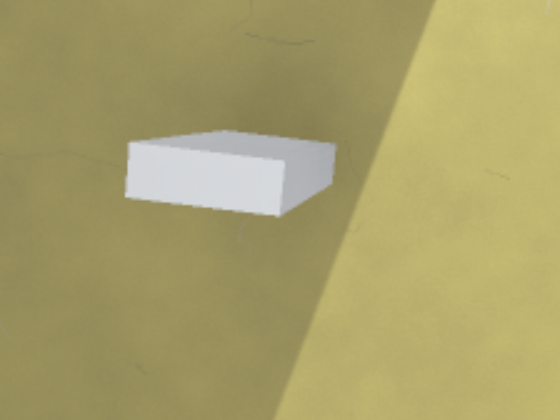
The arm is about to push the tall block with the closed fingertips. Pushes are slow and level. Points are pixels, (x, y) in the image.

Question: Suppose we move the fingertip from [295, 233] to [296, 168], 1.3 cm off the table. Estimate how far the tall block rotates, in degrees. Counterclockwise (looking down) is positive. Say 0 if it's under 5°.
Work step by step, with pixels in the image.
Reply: In the image, it goes mostly up.
The center of mass is at [247, 166]. Projected to the push's height, it's at [269, 159].
The push's line passes right of the center of mass.
Pushing up, right of the center of mass, turns it counterclockwise.
Answer: 29
